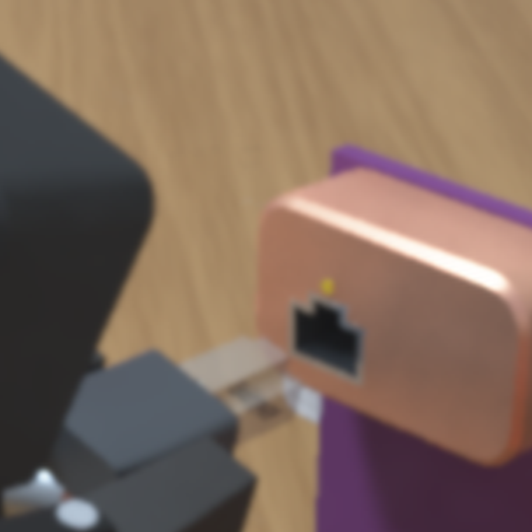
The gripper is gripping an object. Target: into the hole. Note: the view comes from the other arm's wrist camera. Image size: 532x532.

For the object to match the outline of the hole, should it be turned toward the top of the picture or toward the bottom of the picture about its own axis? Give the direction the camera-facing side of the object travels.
up
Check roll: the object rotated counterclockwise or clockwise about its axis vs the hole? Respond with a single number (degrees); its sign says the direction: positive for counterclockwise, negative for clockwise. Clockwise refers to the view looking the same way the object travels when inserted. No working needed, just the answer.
-15
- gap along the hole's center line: 9 mm
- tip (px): (270, 377)
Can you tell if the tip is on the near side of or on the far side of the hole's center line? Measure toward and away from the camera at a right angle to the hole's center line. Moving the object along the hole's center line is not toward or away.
far side
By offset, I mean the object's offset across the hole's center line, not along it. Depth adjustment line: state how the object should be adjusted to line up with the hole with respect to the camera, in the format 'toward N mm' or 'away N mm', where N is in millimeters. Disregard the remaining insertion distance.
toward 4 mm
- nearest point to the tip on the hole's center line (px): (282, 361)
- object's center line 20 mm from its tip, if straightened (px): (166, 423)
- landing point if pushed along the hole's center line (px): (313, 357)
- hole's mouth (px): (325, 342)
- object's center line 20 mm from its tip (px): (163, 426)
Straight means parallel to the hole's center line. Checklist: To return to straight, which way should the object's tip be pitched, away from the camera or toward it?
The tip should be pitched 2° away from the camera.
